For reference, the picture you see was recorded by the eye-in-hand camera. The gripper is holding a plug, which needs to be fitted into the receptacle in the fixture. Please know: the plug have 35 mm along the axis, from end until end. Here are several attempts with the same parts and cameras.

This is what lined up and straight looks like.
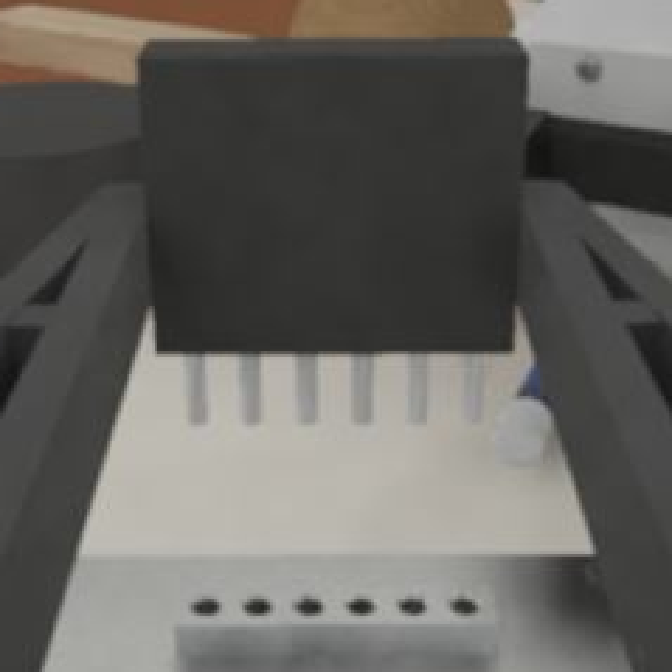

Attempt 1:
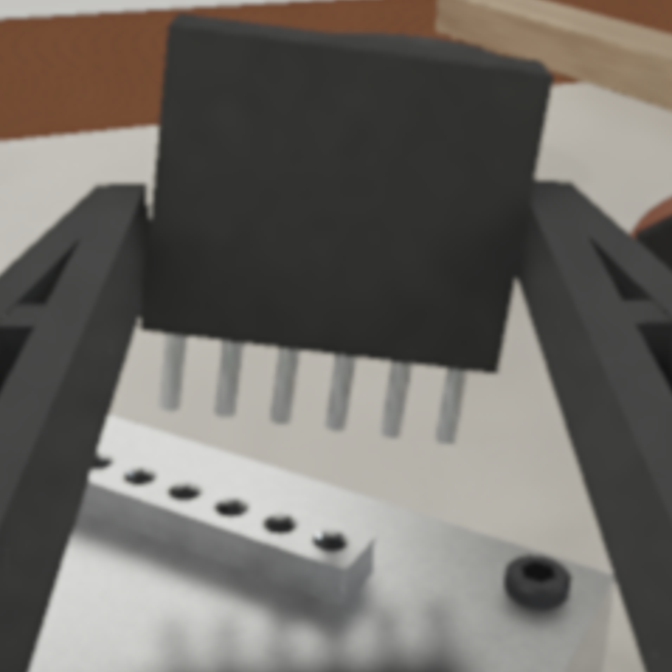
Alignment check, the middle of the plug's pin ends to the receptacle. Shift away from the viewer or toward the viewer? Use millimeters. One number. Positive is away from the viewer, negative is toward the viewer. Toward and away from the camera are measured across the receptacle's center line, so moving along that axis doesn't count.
-2
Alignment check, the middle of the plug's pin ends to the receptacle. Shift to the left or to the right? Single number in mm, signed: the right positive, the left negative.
-9
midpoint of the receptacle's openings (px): (208, 499)
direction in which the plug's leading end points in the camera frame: [-0.13, 0.94, 0.30]
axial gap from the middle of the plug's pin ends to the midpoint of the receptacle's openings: 7 mm

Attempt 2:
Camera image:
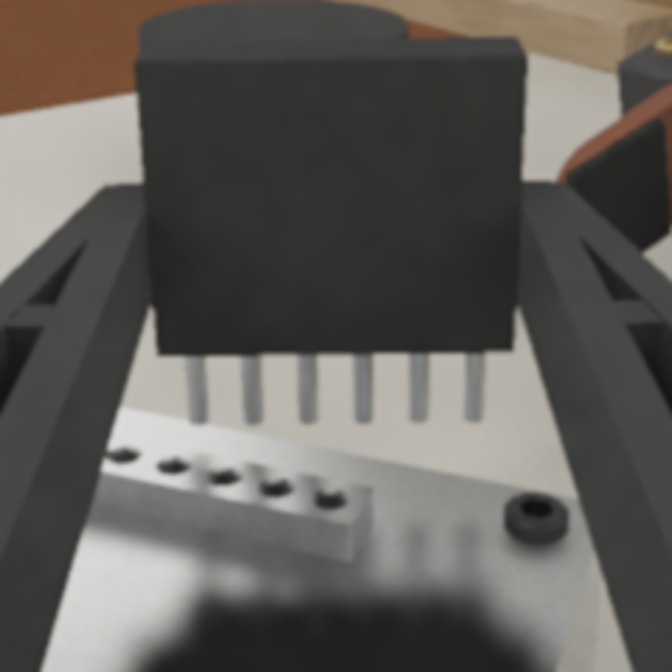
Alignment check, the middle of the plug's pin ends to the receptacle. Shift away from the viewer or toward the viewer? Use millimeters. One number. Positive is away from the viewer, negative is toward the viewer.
-4
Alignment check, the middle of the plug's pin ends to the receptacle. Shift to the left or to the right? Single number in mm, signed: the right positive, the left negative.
-13
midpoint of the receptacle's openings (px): (198, 471)
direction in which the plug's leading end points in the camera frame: [0.02, 0.92, 0.39]
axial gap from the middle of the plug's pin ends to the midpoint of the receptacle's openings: 2 mm

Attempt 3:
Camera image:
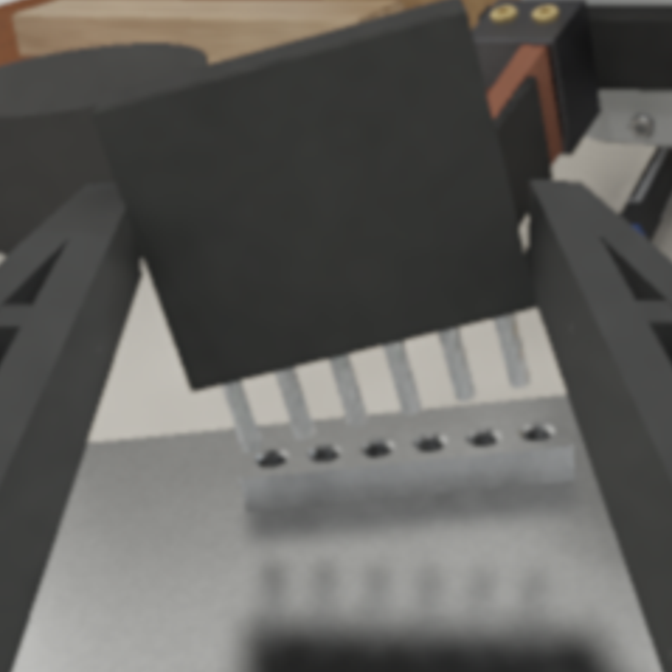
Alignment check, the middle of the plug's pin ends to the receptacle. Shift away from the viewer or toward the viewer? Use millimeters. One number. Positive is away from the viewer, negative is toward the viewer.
3
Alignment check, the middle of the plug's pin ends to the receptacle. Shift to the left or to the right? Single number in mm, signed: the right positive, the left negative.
1
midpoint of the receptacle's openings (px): (403, 445)
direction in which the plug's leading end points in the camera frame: [0.27, 0.90, 0.35]
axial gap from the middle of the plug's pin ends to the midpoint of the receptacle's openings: 5 mm

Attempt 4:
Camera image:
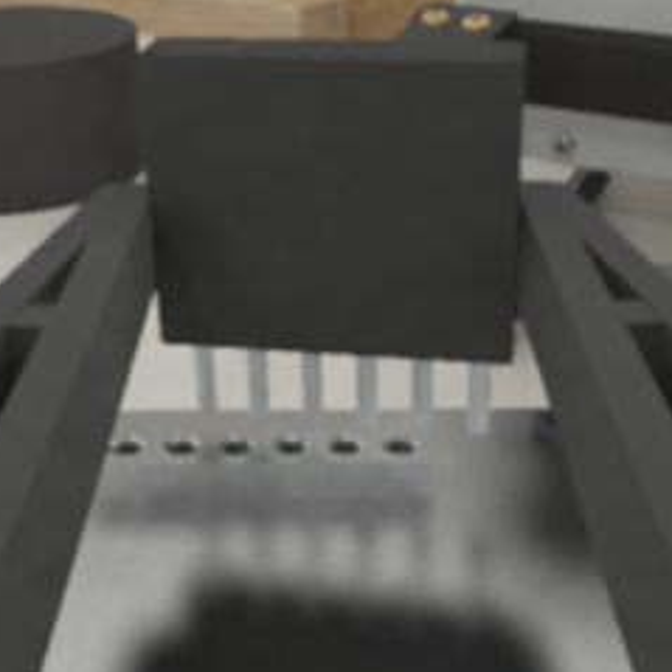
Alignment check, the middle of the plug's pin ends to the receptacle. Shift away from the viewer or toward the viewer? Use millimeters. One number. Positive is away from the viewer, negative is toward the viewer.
0
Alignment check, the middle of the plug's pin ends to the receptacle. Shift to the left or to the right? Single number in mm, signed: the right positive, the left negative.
-7
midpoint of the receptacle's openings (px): (263, 445)
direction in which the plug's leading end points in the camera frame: [0.03, 0.92, 0.39]
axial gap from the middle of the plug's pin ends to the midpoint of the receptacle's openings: 2 mm

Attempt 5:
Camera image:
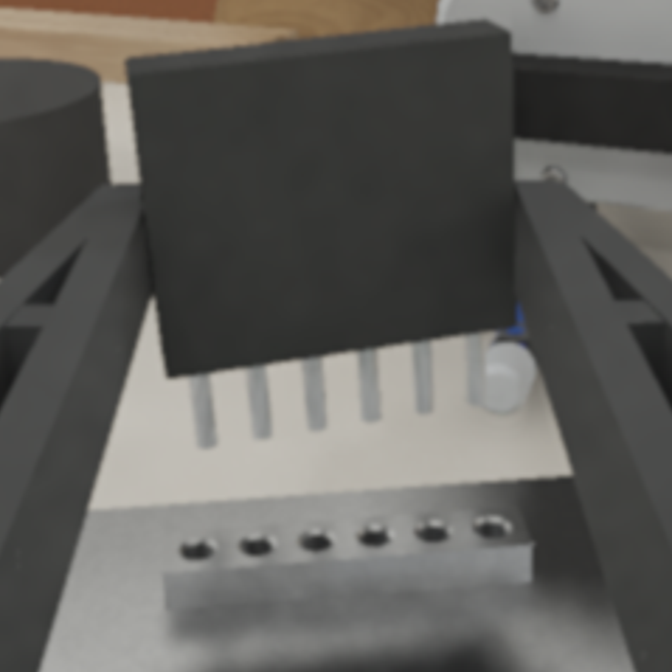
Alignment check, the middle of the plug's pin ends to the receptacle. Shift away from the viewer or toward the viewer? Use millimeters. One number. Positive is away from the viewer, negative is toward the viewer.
-10
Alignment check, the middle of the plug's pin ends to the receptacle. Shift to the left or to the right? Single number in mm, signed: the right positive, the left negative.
0
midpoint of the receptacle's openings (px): (345, 538)
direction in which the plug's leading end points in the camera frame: [0.07, 0.94, 0.34]
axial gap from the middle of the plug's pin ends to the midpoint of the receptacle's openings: 6 mm

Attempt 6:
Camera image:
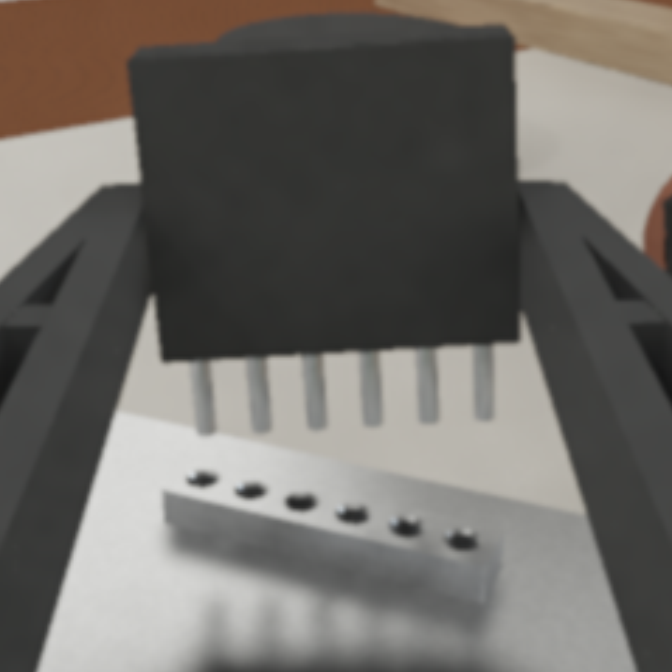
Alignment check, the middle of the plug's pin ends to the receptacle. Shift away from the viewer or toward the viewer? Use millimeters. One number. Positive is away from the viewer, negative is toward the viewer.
-4
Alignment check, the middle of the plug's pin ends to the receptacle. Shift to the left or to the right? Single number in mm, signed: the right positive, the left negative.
-2
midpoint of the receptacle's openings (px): (327, 508)
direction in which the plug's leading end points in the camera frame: [0.07, 0.95, 0.30]
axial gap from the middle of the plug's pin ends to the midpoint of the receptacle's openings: 6 mm

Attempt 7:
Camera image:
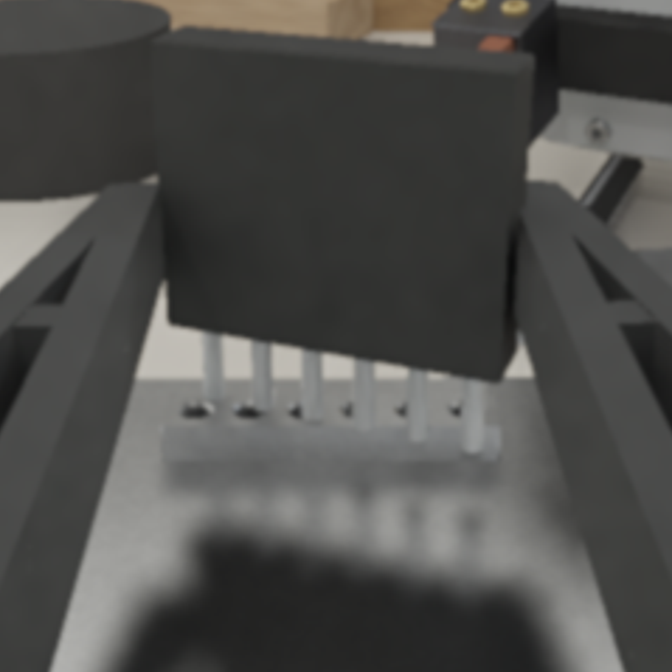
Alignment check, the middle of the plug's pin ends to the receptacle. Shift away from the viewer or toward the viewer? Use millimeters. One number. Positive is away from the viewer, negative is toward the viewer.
2
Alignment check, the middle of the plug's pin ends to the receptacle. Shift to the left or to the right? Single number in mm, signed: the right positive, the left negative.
-1
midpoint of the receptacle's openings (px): (330, 409)
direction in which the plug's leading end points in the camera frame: [0.01, 0.93, 0.37]
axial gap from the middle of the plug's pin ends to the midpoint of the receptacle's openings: 0 mm
